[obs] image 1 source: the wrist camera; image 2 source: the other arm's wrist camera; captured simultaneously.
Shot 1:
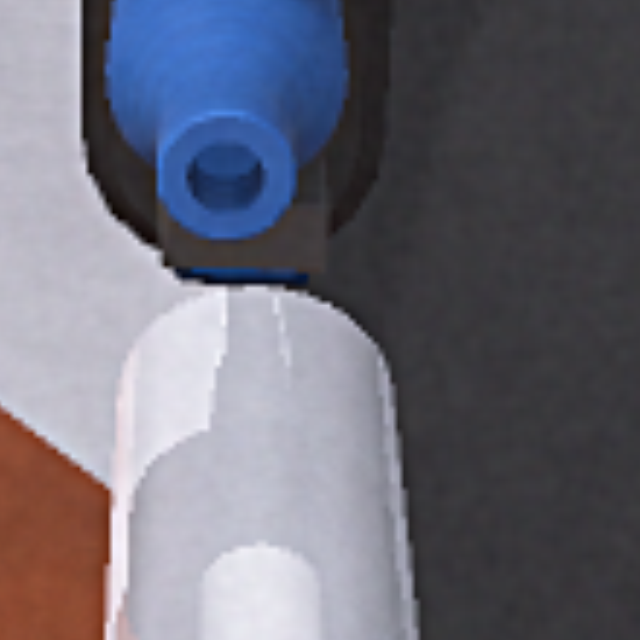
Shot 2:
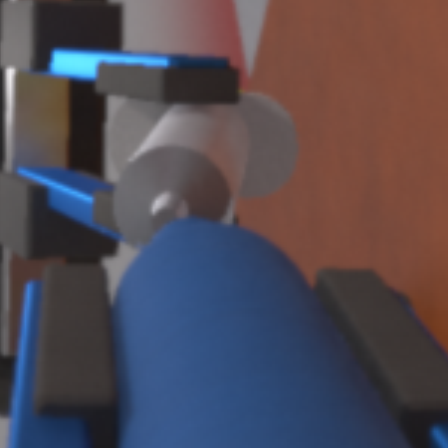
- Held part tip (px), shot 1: (252, 308)
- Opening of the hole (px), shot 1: (225, 178)
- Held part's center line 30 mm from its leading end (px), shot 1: (259, 592)
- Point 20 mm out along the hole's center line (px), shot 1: (225, 276)
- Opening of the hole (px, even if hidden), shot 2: (191, 262)
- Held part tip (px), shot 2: (164, 221)
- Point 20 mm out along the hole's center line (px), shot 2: (179, 223)
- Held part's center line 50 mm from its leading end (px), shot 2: (194, 160)
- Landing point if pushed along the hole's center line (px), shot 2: (180, 277)
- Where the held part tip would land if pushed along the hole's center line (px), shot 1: (249, 163)
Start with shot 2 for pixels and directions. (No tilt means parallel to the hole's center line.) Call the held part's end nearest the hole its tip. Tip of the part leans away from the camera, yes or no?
No
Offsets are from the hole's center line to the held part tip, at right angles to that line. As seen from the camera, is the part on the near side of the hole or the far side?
far
